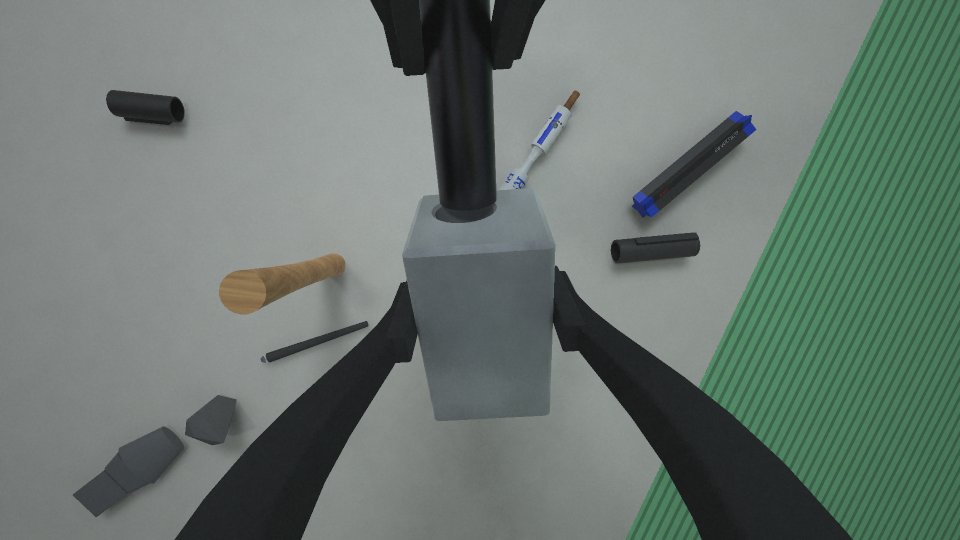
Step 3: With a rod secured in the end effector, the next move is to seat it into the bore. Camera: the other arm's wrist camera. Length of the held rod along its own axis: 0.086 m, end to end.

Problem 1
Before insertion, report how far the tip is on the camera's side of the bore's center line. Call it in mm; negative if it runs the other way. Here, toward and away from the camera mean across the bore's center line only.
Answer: -3.7
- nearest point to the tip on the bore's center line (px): [463, 205]
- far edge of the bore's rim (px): [463, 198]
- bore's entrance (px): [464, 208]

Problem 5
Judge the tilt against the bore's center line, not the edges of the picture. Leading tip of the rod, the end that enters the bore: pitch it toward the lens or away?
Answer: Away

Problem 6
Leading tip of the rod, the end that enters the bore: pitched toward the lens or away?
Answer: Toward the lens
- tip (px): [468, 199]
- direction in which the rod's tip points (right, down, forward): [0.05, 0.86, 0.50]

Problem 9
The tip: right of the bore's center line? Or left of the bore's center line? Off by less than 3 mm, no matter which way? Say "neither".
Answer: neither

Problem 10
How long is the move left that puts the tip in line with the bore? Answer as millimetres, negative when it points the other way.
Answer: 1.4
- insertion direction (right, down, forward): [0.07, 0.85, 0.53]
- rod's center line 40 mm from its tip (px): [457, 44]

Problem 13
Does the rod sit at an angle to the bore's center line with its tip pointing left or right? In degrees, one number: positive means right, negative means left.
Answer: -1
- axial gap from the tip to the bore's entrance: 1.2 mm
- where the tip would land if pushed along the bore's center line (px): [468, 203]
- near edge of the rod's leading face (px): [469, 210]
